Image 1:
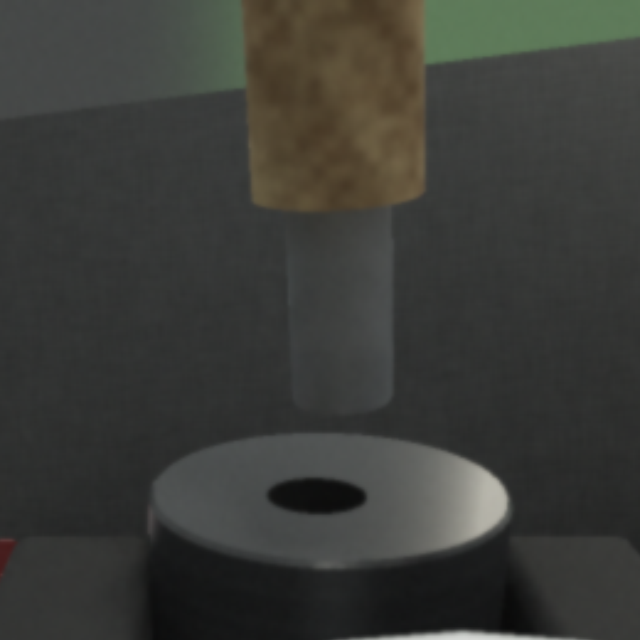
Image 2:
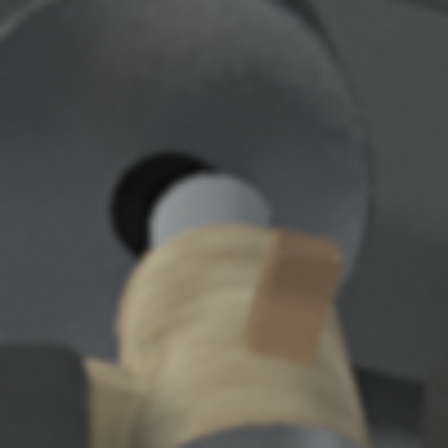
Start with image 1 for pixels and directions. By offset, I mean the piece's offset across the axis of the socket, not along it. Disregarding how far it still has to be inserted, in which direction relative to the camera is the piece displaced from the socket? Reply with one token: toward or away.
toward
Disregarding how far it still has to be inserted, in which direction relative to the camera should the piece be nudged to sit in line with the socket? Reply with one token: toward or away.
away
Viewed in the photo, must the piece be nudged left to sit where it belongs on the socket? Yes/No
Yes
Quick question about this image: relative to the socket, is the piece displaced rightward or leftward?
It's displaced rightward.
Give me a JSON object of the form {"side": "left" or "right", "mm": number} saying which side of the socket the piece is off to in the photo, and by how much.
{"side": "right", "mm": 2}
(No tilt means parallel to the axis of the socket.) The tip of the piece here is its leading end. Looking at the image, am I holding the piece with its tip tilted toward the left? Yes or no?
No
